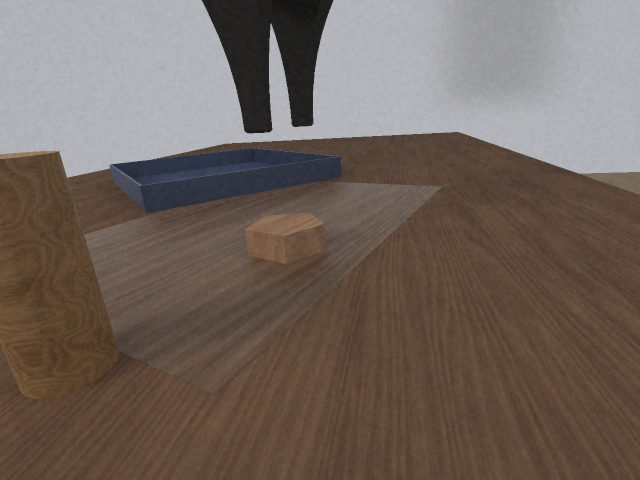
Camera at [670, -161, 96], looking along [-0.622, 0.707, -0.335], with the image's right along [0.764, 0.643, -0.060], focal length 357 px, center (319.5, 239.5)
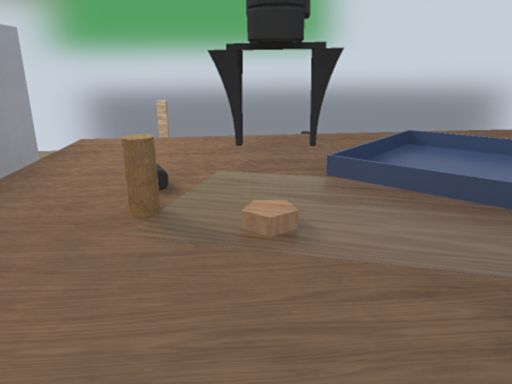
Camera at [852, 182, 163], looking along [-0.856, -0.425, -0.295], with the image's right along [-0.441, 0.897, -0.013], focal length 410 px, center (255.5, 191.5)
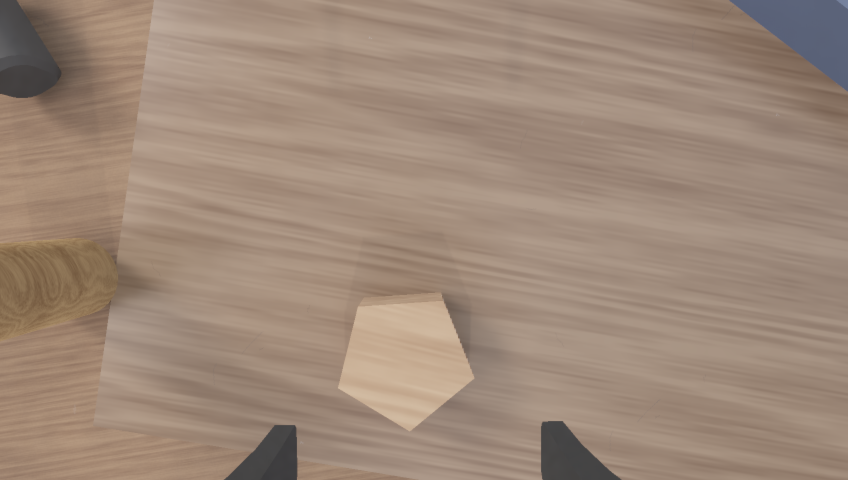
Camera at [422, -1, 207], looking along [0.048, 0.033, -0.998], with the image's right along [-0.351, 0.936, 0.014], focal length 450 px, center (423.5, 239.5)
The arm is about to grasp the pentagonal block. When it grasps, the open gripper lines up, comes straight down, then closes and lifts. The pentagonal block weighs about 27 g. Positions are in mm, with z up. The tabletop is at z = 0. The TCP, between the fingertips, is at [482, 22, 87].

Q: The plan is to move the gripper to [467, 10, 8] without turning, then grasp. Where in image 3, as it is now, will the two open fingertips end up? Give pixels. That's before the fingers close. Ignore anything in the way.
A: [330, 317] and [480, 315]

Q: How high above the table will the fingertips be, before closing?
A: 8 mm

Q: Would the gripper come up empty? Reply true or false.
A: false
